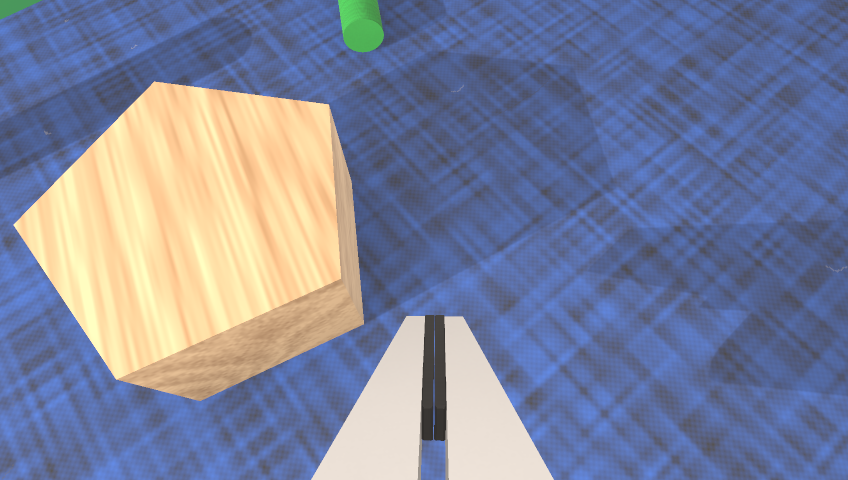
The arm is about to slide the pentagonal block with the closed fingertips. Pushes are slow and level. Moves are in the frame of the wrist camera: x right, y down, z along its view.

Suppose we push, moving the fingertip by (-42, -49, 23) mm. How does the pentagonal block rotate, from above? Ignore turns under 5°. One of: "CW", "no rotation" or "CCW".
CCW
